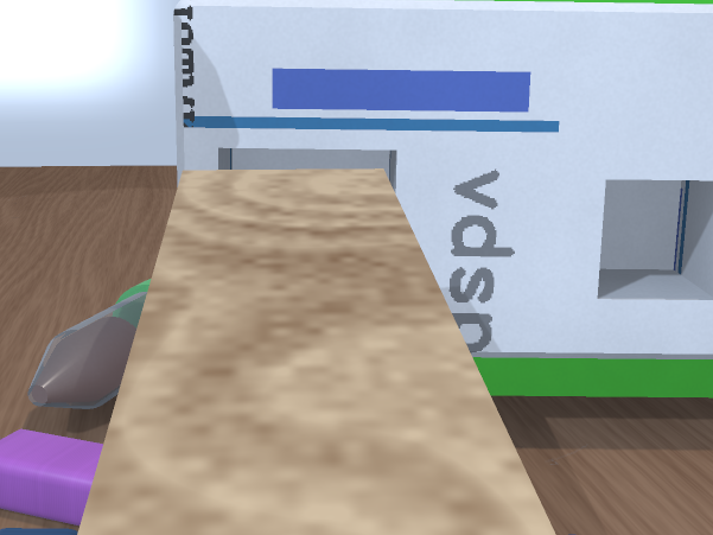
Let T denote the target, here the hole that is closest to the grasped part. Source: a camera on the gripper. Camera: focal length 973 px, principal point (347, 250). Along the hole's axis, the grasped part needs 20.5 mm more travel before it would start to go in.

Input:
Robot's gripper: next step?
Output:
Swing the grasped part's back end 4° to the left and 7° toward the top of the picture, pivoting on its tip. Shift the grasped part 3.2 mm to the right. Then guide it straight in.
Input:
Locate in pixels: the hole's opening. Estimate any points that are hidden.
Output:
(307, 236)
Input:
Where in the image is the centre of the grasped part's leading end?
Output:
(284, 263)
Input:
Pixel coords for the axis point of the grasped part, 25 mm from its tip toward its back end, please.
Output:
(288, 322)
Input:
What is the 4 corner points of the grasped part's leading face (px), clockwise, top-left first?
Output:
(182, 170), (383, 168), (378, 349), (190, 353)
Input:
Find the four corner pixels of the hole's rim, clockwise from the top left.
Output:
(218, 147), (396, 150), (392, 321), (220, 319)
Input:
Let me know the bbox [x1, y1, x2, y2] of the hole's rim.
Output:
[218, 147, 396, 321]
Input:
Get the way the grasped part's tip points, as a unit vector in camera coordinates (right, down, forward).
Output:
[-0.09, -0.33, 0.94]
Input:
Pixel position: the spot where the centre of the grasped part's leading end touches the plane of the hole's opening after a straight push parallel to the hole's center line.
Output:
(290, 238)
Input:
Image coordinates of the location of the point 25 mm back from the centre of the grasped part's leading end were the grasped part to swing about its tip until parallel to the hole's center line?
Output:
(275, 302)
